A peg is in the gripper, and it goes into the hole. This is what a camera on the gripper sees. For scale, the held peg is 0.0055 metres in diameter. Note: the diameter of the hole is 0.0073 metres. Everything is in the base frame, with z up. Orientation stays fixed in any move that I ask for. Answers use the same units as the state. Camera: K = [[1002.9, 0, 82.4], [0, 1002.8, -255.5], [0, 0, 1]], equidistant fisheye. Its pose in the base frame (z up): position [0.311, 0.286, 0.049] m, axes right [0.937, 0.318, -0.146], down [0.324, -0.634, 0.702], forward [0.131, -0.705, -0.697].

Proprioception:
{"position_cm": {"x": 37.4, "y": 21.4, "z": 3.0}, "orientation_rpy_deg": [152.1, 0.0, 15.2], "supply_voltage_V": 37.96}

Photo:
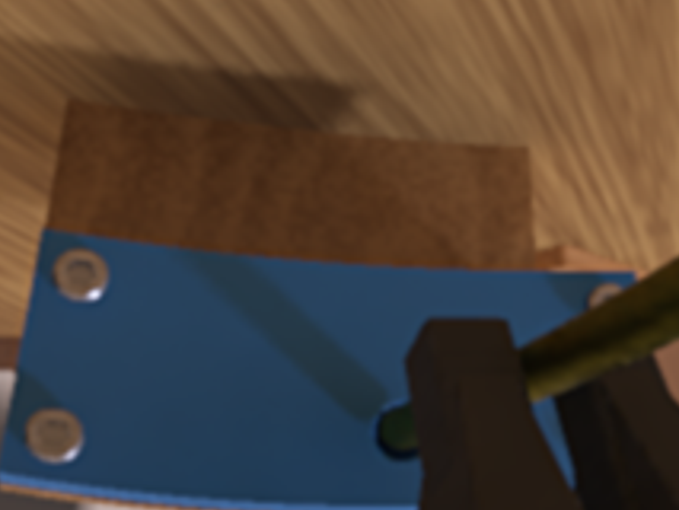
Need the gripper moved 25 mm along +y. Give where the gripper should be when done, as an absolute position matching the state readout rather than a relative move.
{"x": 37.4, "y": 23.9, "z": 3.0}
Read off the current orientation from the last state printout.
[152.1, 0.0, 15.2]
